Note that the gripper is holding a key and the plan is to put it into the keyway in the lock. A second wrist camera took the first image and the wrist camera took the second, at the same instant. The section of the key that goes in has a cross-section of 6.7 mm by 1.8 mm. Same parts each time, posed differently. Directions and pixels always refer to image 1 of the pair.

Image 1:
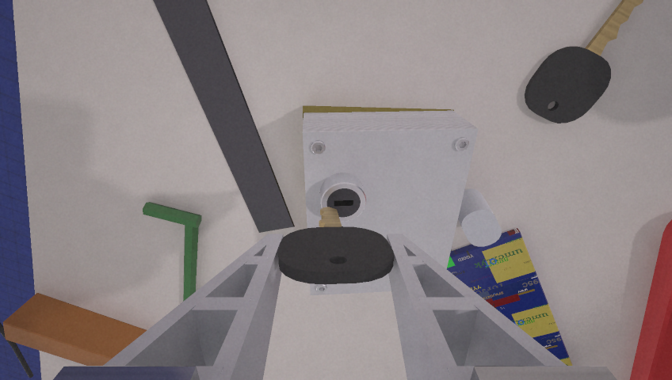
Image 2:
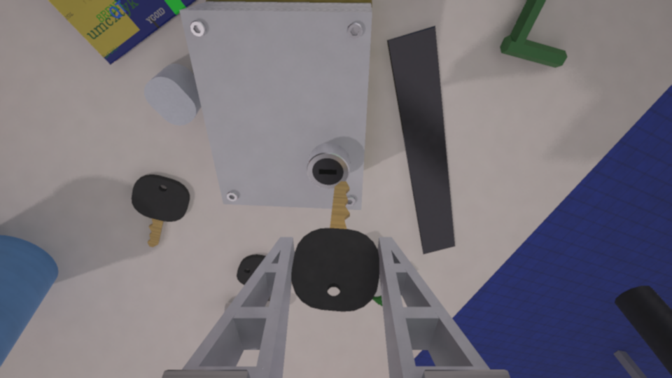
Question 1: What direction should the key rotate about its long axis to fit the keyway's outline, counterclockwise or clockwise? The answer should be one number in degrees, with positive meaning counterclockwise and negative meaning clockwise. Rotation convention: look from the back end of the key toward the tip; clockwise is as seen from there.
1
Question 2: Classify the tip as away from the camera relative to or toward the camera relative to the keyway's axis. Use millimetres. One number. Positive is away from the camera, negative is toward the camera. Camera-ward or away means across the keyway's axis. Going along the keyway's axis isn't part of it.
-1.8
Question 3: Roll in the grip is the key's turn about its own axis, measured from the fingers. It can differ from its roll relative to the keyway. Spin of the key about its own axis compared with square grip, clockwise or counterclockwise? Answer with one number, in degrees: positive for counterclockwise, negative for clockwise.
0
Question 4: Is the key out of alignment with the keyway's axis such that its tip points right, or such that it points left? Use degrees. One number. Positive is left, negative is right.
3
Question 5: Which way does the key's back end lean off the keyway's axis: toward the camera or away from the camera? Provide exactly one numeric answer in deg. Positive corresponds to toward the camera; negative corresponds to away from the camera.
15
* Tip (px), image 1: (326, 209)

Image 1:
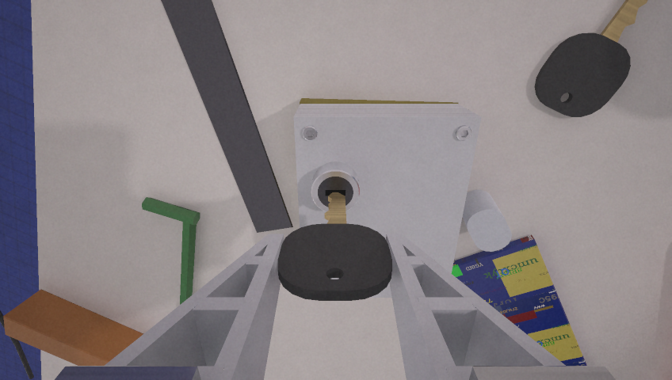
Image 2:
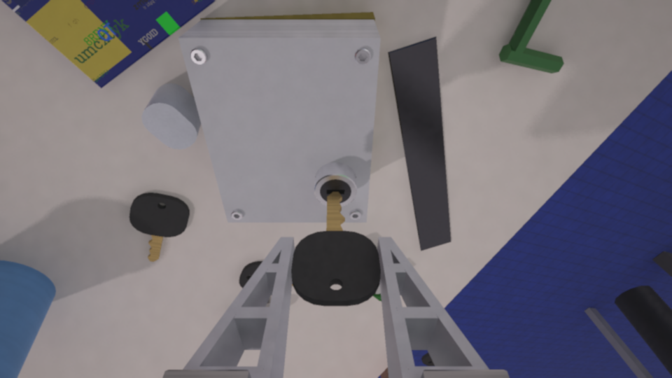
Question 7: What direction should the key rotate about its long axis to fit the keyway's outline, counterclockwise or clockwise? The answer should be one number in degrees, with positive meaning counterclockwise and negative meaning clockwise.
0
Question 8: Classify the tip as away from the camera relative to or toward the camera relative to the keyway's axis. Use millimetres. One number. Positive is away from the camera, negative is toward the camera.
0.1
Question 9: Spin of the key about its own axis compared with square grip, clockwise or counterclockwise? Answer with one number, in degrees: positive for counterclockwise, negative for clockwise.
0
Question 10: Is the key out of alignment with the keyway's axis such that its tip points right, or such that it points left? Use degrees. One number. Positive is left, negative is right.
0
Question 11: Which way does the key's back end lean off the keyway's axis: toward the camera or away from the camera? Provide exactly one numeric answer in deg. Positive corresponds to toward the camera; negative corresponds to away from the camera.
0
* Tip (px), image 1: (335, 194)

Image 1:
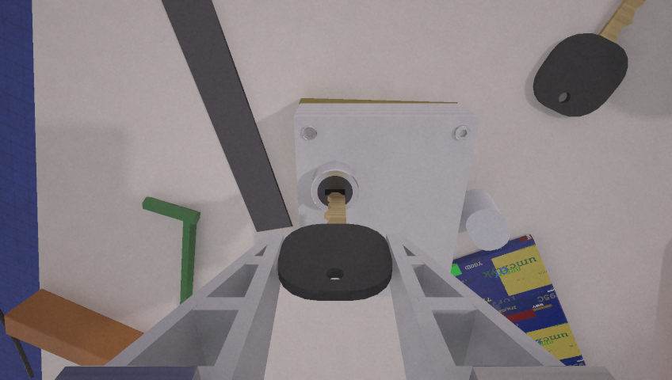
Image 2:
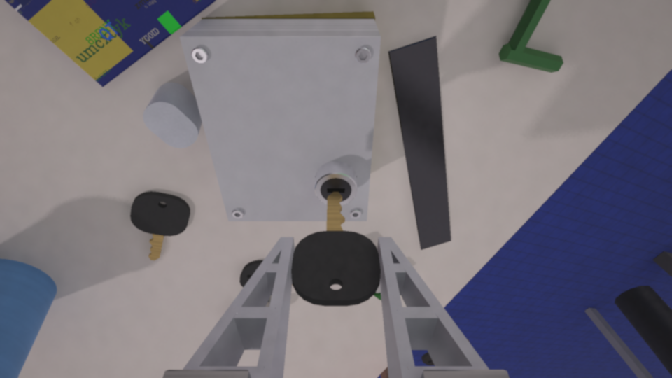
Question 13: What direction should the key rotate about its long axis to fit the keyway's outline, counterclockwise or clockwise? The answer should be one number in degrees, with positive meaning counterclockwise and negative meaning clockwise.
0
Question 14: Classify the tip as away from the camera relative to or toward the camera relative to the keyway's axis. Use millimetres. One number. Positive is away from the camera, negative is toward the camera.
0.0
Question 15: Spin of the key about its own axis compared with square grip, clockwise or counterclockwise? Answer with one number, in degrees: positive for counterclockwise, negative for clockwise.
0
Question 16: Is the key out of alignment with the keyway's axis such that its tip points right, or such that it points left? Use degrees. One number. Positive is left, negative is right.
0
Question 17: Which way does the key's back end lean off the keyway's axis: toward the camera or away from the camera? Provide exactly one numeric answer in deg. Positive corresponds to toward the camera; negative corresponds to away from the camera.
0
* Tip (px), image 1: (335, 194)
